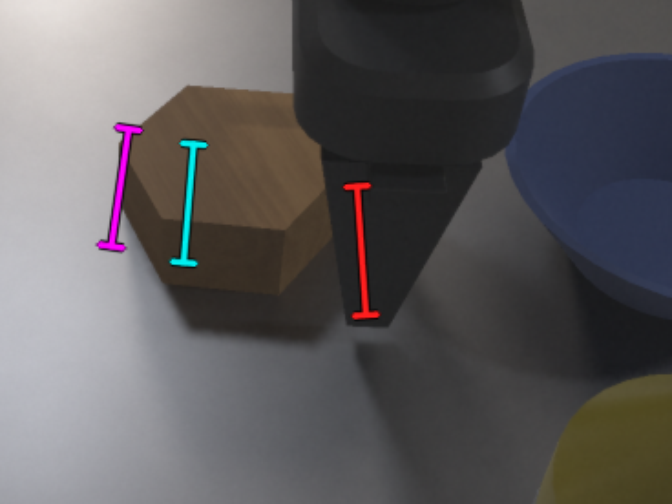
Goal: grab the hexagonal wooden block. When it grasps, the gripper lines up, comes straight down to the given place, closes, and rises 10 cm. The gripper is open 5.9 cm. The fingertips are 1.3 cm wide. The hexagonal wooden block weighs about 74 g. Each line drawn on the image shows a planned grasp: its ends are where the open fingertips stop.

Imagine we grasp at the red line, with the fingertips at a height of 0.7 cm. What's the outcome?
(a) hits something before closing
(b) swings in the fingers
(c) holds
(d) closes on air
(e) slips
e
